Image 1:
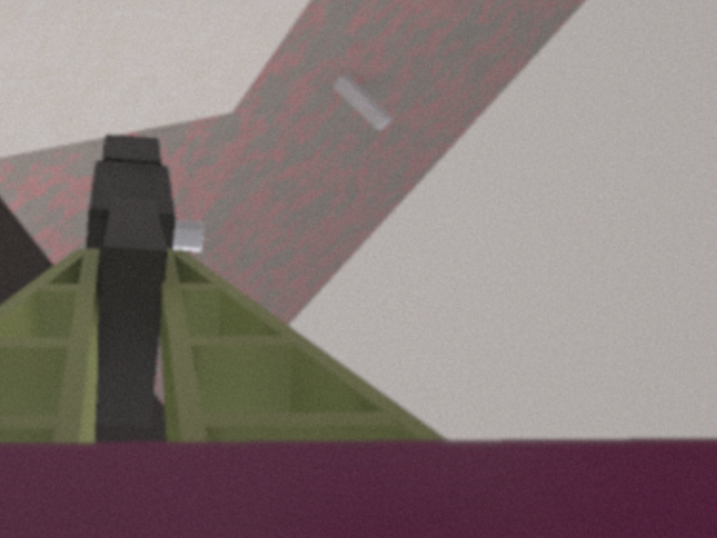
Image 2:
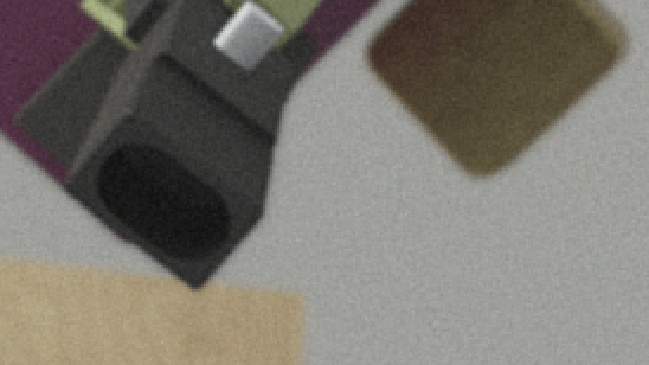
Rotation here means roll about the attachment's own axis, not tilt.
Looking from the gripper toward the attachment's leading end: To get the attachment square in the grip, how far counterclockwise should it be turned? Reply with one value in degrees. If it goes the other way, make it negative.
5
